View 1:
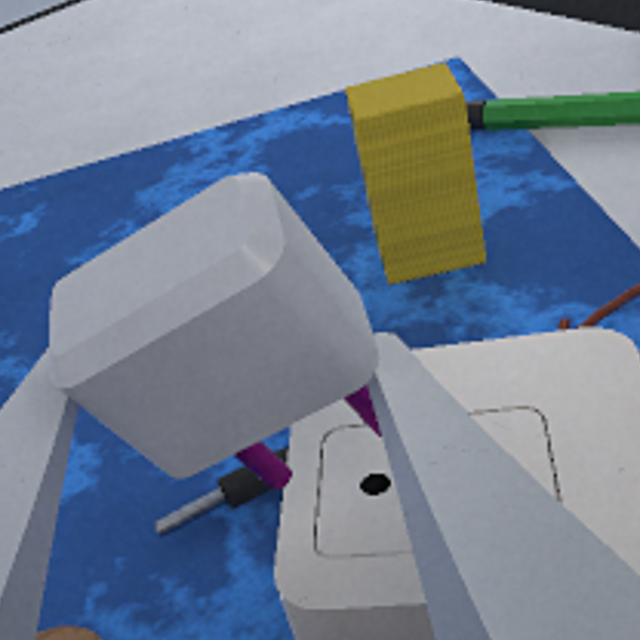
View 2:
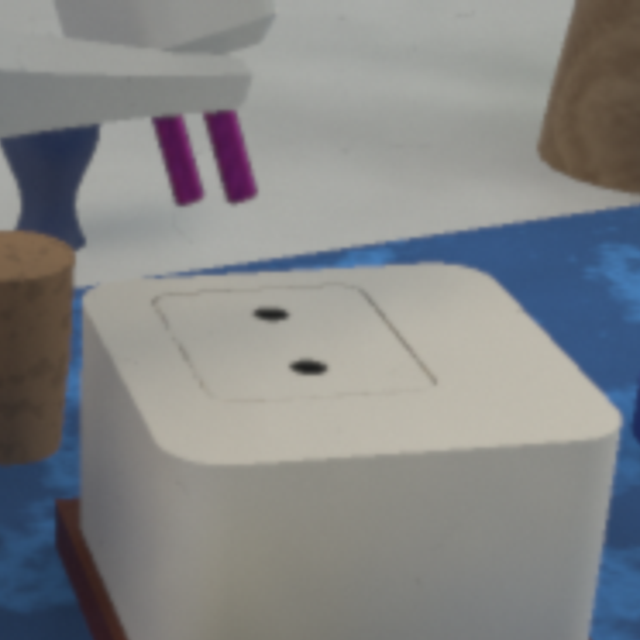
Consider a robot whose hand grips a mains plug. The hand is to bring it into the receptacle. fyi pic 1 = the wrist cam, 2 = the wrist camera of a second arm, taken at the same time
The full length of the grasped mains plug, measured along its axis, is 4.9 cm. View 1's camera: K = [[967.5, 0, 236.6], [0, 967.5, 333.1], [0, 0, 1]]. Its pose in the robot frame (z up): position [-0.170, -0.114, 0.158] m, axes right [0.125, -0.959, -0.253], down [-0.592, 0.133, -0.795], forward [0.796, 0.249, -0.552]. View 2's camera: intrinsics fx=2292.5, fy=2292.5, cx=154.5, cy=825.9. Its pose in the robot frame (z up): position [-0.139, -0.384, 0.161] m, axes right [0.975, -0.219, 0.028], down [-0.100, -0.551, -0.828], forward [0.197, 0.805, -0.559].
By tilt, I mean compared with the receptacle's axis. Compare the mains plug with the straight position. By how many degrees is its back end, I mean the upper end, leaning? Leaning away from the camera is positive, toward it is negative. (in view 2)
+13°
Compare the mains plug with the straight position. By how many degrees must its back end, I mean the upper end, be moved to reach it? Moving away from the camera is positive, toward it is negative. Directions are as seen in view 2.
-13°
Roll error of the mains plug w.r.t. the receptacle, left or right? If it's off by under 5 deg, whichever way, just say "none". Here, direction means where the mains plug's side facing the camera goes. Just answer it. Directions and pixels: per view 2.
right
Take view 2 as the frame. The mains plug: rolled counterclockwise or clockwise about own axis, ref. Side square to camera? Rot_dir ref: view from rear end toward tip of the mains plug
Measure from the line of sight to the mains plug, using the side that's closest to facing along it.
counterclockwise
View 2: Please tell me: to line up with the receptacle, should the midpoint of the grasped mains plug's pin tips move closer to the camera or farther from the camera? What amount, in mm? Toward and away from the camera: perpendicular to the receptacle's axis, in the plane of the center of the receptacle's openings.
closer, 10.7 mm
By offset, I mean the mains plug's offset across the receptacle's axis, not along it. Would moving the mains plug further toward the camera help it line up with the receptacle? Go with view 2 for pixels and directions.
Yes
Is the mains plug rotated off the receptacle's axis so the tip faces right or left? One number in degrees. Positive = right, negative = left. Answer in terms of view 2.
19
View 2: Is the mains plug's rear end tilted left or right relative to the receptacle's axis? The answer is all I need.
left
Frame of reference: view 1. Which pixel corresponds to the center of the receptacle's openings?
[432, 478]
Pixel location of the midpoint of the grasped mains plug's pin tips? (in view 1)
[333, 452]
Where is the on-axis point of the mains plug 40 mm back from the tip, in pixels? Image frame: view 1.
[184, 305]
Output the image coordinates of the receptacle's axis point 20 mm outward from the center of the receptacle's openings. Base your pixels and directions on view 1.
[414, 386]
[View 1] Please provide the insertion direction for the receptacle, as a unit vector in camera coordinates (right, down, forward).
[0.25, 0.79, 0.55]
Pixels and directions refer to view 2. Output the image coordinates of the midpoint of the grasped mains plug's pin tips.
[216, 202]
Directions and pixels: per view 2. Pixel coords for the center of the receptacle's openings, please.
[289, 340]
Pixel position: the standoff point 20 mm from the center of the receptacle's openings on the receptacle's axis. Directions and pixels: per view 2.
[298, 195]
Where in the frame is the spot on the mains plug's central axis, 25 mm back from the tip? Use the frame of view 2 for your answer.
[164, 15]
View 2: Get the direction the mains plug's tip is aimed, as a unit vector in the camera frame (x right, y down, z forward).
[0.28, 0.90, 0.34]
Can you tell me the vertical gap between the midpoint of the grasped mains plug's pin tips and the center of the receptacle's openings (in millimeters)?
15.0 mm
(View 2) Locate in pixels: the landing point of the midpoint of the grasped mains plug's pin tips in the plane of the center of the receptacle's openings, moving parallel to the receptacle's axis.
[211, 307]
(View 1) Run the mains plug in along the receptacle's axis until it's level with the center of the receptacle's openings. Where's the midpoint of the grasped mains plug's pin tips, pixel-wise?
[351, 519]
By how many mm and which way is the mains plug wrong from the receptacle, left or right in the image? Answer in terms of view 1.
14.3 mm left
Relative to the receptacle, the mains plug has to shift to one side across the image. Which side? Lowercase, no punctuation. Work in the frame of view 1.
right
